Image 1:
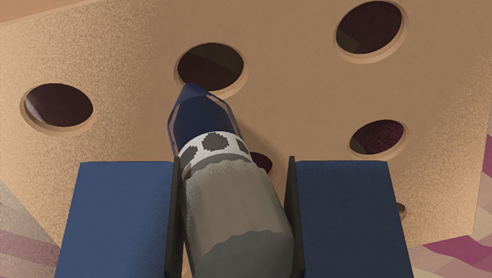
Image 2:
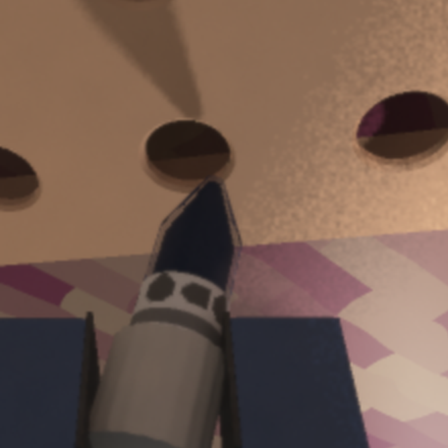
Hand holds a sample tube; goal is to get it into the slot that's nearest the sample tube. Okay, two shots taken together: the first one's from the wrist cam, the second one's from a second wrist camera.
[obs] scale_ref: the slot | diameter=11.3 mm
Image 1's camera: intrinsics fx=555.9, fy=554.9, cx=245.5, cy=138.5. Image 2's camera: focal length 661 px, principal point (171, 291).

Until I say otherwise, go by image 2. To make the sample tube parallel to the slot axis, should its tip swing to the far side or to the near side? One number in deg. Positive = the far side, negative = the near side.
5

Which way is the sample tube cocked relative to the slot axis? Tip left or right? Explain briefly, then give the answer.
Tip at (214, 182)
30 mm back along its center line: (158, 399)
If it were straight, that would be at (201, 393)
The difference has a component of 42.4 px left
At about 9.97 px/mm, that's 42.4 / 9.97 = 4.3 mm
Its back end leans asin(4.3 / 30) = 8° that way, so its tip points right
Final answer: right
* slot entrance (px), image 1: (211, 73)
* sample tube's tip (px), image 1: (189, 89)
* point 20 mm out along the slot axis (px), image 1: (221, 161)
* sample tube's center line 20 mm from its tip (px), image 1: (216, 172)
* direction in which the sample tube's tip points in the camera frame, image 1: [-0.26, -0.62, 0.74]
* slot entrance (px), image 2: (186, 158)
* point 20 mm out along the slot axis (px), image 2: (174, 279)
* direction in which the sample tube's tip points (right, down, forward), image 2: [0.23, -0.83, 0.52]
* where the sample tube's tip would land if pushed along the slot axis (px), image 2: (216, 161)
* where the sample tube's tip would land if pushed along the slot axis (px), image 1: (188, 73)

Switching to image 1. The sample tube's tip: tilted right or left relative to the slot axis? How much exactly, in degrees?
left, 8 degrees
